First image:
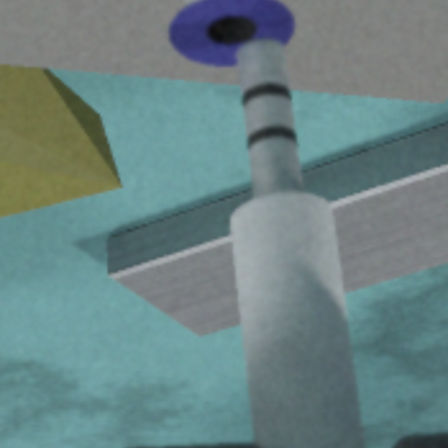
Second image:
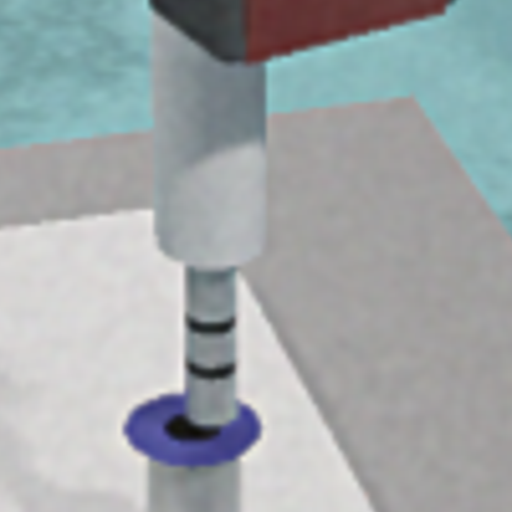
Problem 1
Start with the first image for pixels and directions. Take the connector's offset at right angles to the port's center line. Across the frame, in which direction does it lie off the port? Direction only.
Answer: right
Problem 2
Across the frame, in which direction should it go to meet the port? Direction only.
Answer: left
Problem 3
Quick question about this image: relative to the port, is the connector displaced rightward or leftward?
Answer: It's displaced rightward.
